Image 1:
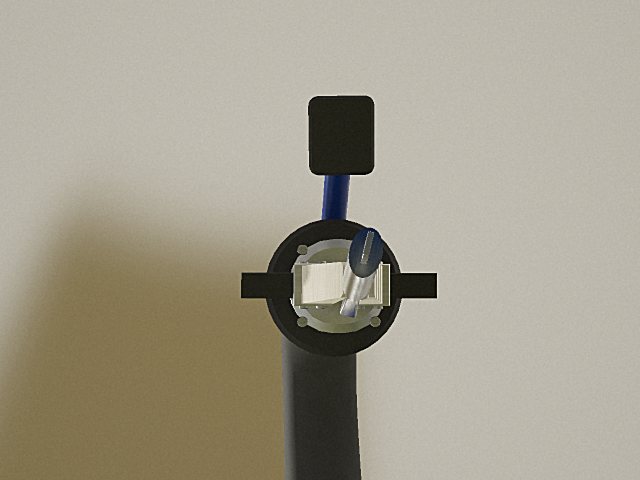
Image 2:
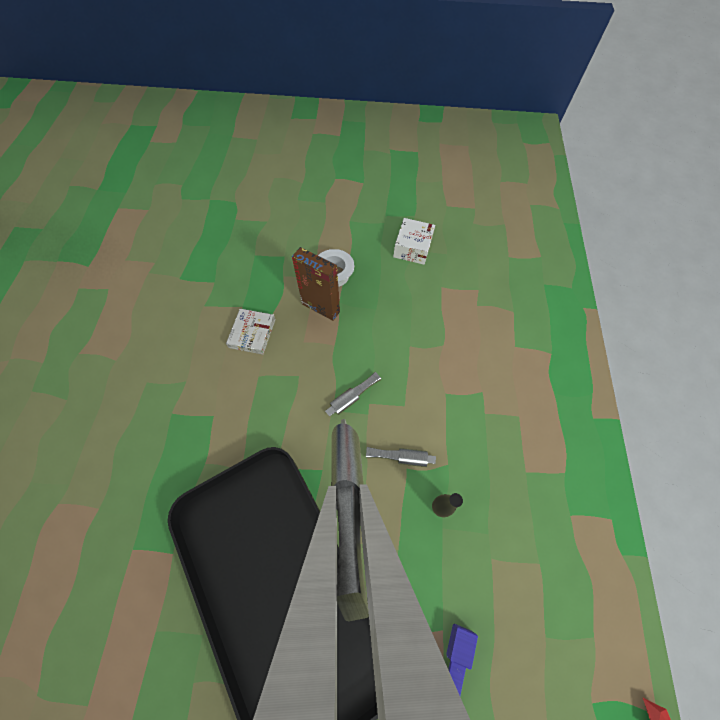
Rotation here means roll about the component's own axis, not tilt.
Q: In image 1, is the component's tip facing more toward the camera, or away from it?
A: toward
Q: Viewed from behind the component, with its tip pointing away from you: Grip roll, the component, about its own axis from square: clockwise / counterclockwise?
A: counterclockwise
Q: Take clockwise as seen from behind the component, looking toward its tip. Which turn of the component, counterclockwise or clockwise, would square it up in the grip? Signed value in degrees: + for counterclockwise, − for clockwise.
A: -14
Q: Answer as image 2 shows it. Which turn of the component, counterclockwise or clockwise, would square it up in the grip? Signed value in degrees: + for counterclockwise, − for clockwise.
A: -14
